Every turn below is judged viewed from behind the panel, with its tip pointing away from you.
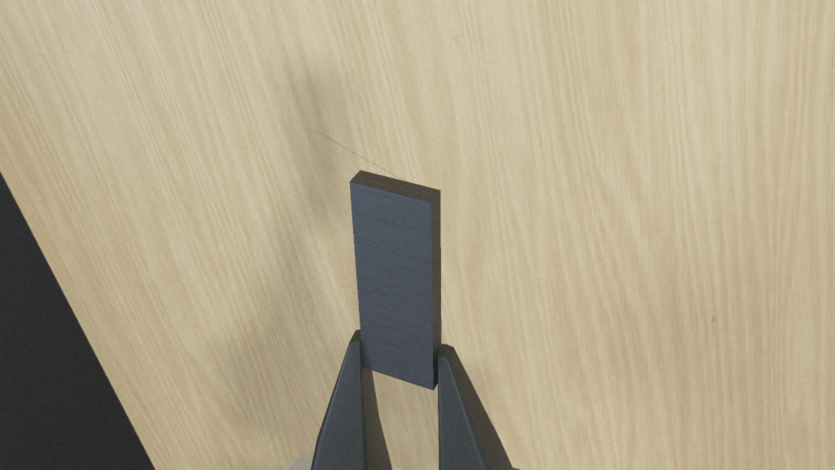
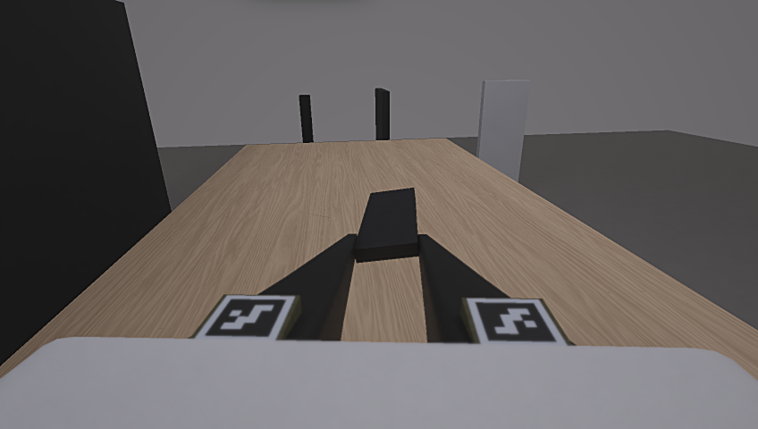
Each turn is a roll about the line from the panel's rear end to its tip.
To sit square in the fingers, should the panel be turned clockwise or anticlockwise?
Clockwise

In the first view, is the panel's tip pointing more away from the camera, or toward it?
Toward

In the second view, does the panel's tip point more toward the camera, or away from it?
Away
